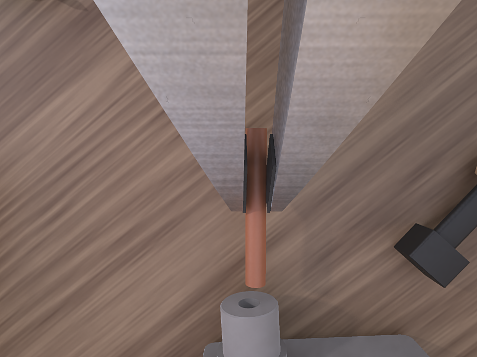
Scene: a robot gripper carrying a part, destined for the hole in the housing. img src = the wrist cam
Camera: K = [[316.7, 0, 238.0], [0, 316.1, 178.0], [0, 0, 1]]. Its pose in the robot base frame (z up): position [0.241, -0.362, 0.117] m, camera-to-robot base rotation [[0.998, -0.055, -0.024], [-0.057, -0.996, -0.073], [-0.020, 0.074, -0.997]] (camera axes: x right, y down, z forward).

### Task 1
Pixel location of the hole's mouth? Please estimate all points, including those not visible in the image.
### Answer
(249, 303)
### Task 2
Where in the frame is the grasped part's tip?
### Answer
(255, 283)
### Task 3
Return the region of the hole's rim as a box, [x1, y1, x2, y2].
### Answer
[238, 298, 259, 308]
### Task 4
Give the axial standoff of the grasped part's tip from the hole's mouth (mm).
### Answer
5 mm
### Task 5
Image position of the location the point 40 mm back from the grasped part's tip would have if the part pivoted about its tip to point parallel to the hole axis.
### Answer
(248, 159)
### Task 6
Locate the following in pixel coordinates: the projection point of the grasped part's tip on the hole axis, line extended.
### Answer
(248, 286)
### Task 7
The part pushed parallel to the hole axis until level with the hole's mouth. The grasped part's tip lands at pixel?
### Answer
(256, 300)
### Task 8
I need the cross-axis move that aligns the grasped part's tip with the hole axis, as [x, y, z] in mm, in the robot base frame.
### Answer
[-2.4, 0.0, 1.8]
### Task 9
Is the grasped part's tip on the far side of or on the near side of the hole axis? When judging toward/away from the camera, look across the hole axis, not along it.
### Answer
far side
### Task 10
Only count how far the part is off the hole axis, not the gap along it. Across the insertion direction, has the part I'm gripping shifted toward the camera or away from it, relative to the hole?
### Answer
It has shifted away from the camera.
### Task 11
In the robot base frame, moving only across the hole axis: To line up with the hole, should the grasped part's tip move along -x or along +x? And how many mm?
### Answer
-x, 2 mm
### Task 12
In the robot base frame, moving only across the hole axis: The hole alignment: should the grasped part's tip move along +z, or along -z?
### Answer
+z
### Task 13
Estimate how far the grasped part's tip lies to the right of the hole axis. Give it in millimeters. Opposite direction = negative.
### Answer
2
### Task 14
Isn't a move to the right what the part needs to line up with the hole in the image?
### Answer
No
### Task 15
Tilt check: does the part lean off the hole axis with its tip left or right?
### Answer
left
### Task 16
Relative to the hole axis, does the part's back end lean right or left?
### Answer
right
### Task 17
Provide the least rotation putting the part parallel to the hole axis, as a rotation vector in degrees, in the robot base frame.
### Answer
[-1, 0, 3]
